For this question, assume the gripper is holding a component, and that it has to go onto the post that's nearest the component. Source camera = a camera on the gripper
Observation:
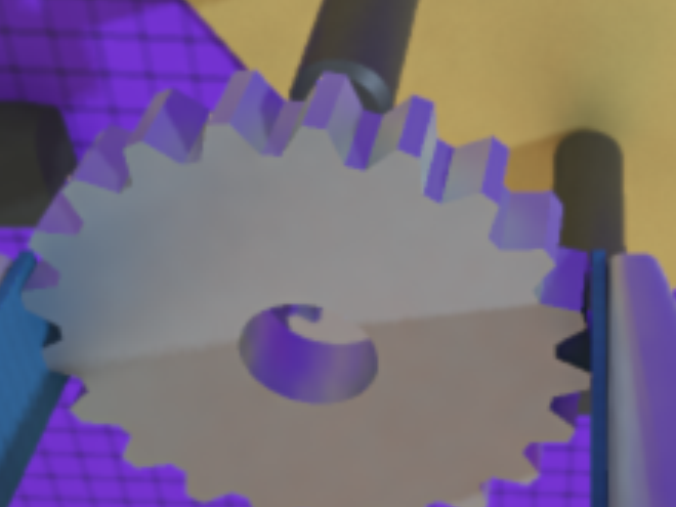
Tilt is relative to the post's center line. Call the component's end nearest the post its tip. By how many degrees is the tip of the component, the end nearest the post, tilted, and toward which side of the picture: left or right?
3° to the right

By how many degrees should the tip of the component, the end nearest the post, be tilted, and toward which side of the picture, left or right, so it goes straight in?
3° to the left

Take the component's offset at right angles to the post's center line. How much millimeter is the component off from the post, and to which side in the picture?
4.2 mm to the right

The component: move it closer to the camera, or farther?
Farther

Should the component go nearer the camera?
No
